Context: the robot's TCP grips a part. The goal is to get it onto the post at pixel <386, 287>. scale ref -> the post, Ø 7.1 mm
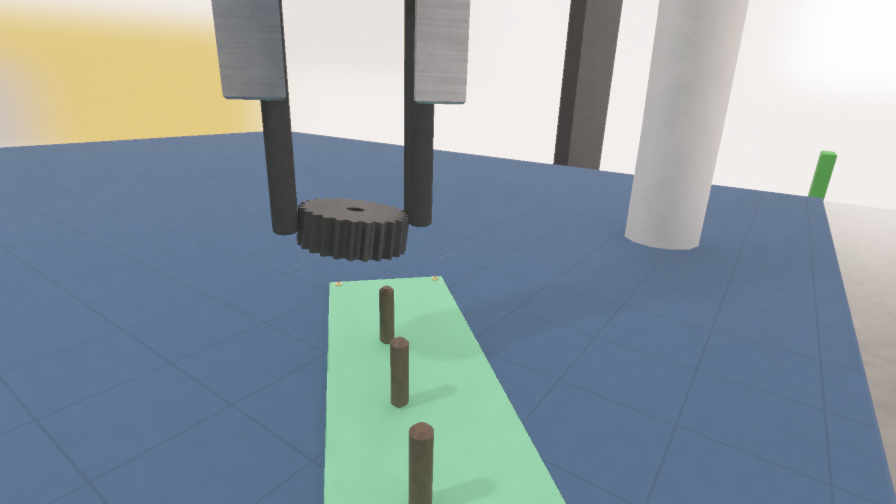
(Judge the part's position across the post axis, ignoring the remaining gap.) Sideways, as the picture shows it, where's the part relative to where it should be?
Too far left

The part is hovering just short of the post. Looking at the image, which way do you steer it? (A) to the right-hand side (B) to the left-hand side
A

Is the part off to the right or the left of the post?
It's off to the left.

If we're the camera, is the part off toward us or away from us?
toward us

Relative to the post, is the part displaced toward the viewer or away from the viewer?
Toward the viewer

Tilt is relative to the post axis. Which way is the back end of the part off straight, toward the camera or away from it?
Away from the camera, by 2.5°.

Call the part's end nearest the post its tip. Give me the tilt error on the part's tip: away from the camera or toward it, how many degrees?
Toward the camera, 2.5°

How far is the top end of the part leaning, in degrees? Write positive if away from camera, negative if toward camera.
+2.5°

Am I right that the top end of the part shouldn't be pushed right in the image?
Yes

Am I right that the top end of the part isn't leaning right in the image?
No

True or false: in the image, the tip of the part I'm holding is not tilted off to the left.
False
